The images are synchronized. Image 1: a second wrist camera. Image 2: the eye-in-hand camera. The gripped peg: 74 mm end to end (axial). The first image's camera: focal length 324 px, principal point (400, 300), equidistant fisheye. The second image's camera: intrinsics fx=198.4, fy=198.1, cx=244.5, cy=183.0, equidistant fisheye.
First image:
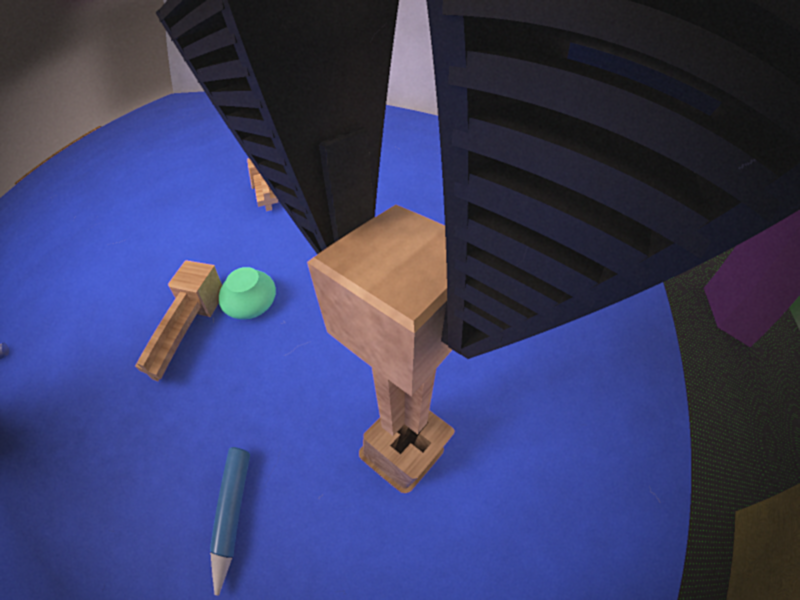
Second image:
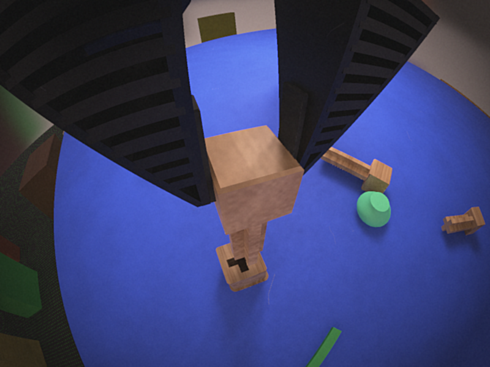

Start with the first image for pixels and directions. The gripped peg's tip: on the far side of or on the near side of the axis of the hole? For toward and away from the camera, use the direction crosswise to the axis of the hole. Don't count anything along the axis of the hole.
Far side

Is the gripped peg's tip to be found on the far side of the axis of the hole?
Yes

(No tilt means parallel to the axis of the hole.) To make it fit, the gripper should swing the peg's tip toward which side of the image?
Left
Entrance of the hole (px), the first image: (409, 434)
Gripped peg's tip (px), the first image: (403, 414)
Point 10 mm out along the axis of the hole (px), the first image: (413, 425)
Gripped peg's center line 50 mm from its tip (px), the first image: (403, 332)
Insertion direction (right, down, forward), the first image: [-0.10, 0.66, 0.75]
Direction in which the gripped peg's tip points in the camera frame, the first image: [0.01, 0.67, 0.74]
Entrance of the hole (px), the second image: (240, 259)
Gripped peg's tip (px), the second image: (247, 251)
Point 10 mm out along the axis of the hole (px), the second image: (238, 254)
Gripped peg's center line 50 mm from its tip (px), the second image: (247, 200)
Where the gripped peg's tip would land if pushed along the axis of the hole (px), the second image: (248, 256)
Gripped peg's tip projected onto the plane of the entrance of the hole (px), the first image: (400, 424)
